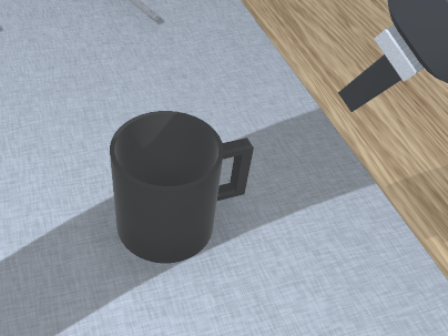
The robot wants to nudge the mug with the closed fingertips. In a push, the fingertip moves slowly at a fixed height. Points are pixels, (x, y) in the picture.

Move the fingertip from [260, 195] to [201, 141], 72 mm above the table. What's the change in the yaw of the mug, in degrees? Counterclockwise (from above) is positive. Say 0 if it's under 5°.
29
